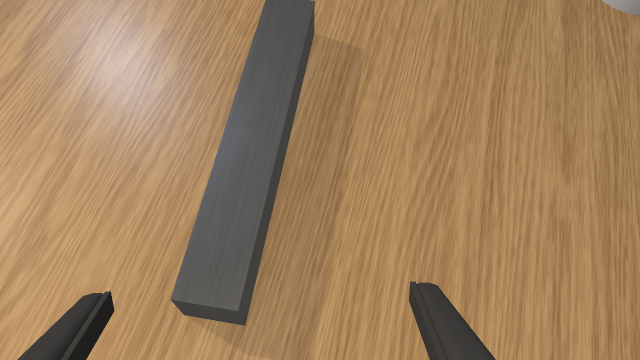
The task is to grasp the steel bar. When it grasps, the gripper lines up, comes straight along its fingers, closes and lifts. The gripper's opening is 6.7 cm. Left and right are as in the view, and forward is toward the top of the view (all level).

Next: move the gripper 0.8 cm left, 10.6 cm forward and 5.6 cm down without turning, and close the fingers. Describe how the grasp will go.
The fingers miss it, and close on air.
